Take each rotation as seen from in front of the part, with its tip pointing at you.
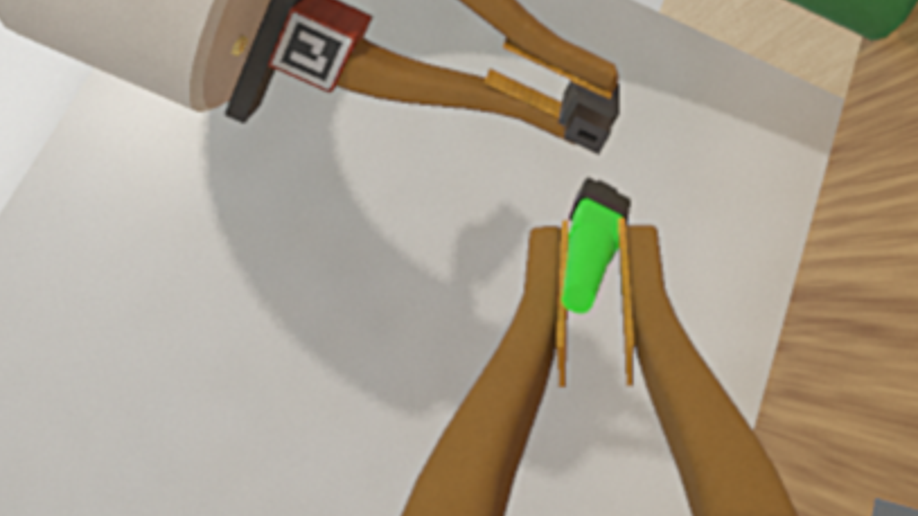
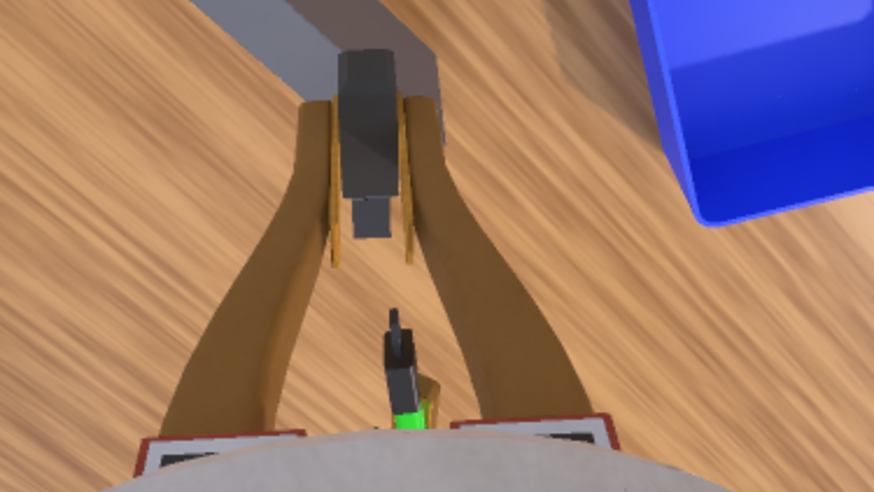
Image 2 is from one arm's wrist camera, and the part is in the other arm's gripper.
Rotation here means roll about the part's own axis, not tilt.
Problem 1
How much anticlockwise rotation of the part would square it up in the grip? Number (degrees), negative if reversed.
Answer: -27
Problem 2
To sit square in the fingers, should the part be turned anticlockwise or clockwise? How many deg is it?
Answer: clockwise, 27°
